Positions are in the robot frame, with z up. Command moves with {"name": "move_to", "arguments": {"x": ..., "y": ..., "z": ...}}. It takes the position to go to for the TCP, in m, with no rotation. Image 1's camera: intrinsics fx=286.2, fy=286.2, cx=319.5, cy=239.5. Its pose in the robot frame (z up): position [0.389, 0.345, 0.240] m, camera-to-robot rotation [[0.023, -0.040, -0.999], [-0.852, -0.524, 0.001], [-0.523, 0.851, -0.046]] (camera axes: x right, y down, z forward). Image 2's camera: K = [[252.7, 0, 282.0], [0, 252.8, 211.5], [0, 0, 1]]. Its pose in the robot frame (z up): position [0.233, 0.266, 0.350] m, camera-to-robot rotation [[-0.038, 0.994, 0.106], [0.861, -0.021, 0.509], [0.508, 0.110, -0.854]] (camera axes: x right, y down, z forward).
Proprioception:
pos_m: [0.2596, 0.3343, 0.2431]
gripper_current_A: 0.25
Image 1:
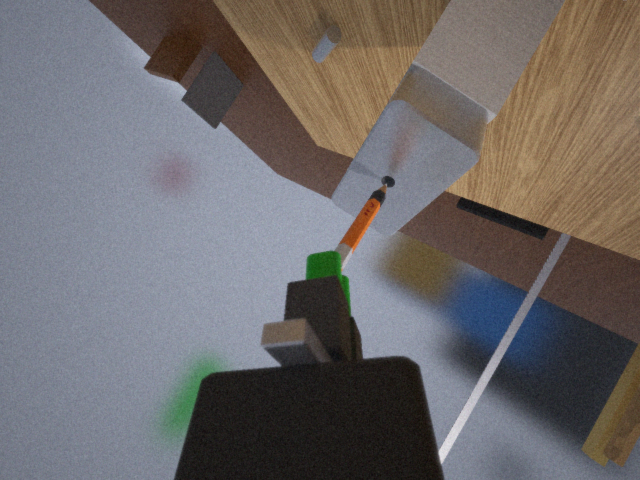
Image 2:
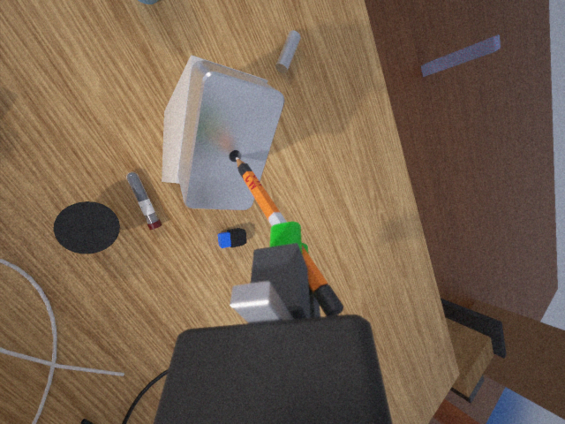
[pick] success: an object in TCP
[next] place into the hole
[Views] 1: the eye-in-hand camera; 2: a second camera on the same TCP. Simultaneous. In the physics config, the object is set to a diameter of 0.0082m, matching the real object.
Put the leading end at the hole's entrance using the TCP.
{"name": "move_to", "arguments": {"x": 0.2583, "y": 0.3341, "z": 0.2409}}
